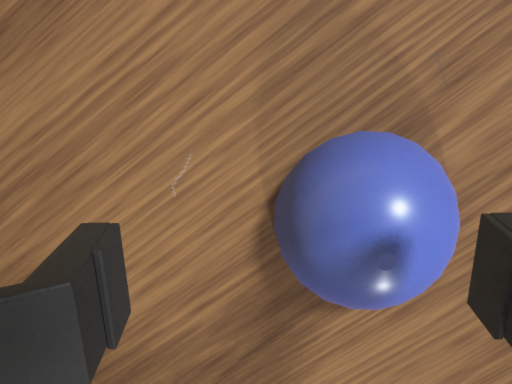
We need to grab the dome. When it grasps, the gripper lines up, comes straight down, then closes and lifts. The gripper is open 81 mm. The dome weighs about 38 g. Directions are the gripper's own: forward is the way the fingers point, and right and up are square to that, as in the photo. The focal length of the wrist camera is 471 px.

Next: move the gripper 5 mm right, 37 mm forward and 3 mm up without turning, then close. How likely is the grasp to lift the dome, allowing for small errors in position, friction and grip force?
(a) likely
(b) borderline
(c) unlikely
c

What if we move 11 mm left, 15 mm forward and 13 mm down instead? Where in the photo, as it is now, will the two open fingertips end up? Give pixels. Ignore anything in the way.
(105, 284) and (401, 276)

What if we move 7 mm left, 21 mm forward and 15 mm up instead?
(113, 177) and (419, 169)
